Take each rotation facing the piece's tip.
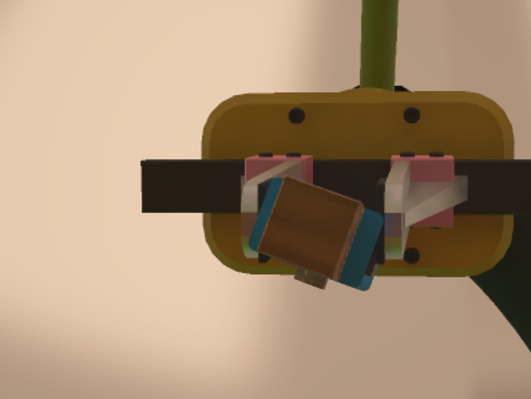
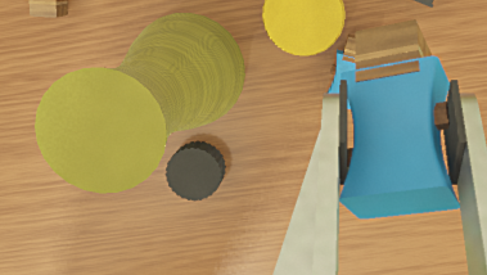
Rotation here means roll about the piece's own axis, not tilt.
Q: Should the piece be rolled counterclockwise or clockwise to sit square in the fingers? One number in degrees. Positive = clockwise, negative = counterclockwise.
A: -20

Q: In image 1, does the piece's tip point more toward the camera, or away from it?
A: Toward

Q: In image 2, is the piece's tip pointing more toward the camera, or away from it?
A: Away
